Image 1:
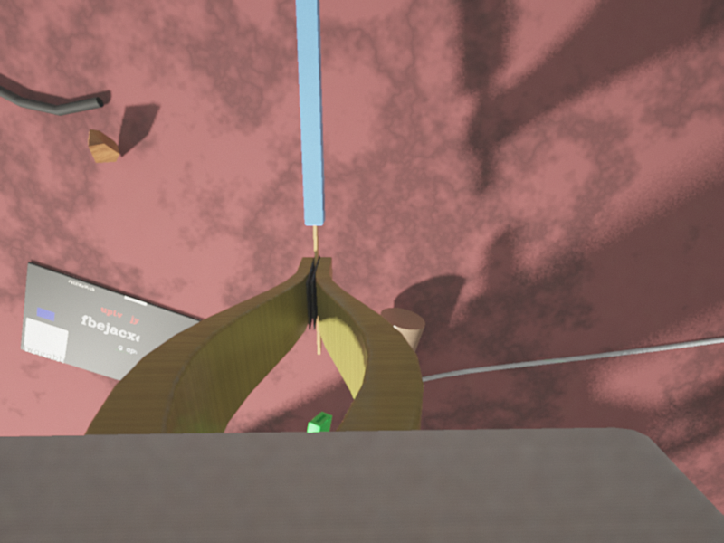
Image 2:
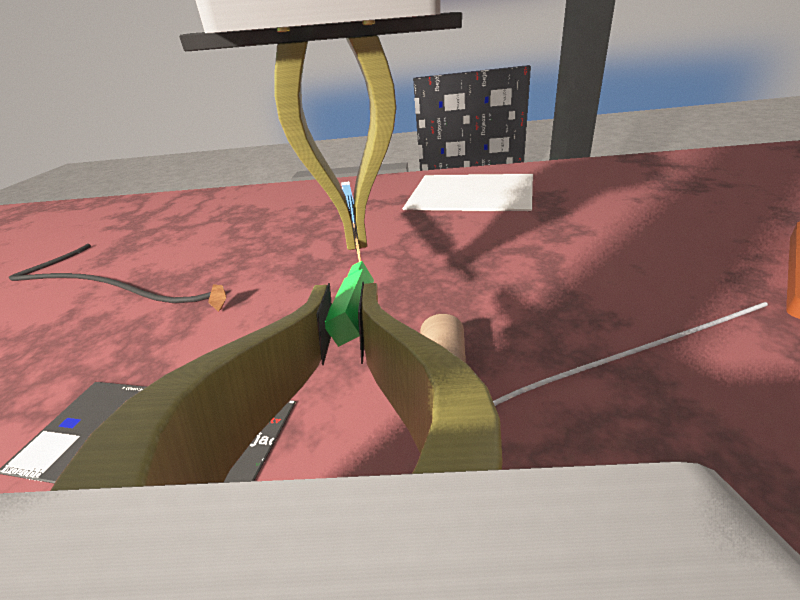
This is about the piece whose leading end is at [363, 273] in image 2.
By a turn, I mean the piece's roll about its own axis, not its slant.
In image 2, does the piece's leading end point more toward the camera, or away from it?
Away
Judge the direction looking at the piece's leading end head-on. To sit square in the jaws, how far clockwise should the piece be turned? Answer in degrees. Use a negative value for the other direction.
-28
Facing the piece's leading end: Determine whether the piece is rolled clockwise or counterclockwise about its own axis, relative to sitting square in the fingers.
Clockwise
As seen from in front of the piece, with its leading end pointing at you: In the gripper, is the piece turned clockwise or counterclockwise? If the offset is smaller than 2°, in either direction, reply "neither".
Clockwise
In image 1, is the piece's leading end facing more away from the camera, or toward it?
Toward
